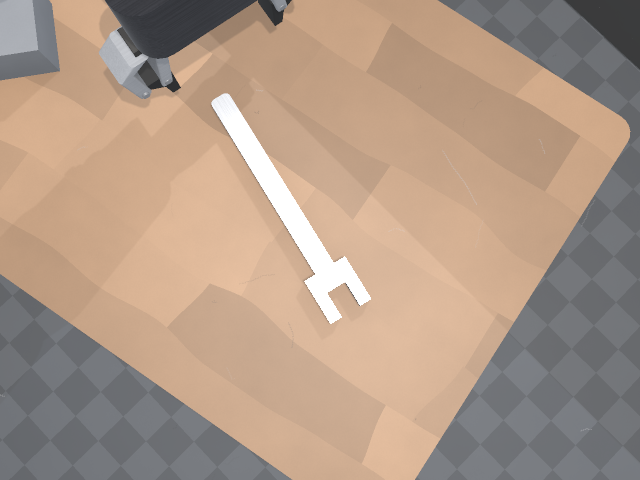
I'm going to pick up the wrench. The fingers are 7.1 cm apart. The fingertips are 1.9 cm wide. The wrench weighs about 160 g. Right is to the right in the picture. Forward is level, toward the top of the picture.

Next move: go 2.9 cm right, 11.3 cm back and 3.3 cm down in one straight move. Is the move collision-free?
No.
